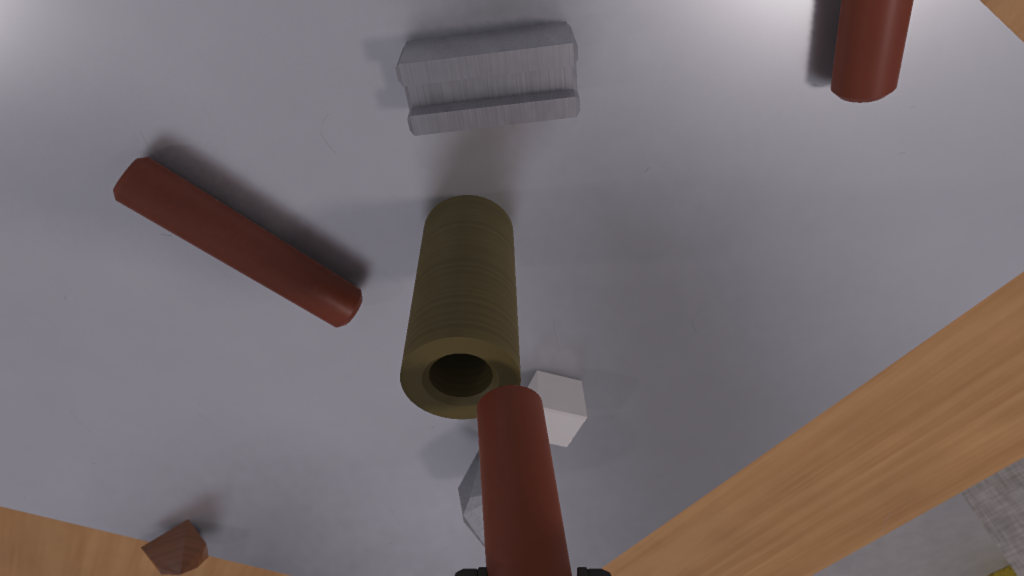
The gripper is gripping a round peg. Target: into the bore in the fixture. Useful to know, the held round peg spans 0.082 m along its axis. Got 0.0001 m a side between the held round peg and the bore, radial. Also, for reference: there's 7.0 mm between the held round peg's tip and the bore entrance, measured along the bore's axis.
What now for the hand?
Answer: Tilt the round peg's rear end 4 degrees to the left, pivoting on its tip. Shift the round peg 12.3 mm to the left. Then push it straight in.
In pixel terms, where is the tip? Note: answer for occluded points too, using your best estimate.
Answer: (509, 401)
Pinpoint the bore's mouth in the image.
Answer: (460, 380)
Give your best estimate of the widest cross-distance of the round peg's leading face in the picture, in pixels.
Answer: 49
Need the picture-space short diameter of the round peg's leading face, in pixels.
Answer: 32
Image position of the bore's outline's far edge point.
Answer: (461, 402)
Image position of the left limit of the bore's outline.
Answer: (428, 380)
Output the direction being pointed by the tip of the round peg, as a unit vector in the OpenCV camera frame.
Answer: [-0.09, -0.62, 0.78]
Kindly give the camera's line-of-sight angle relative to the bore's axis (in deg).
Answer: 48
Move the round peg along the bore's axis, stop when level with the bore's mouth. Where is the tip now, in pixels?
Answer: (508, 380)
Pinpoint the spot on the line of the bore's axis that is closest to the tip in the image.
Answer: (459, 402)
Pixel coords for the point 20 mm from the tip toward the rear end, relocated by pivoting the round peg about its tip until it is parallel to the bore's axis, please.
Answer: (511, 471)
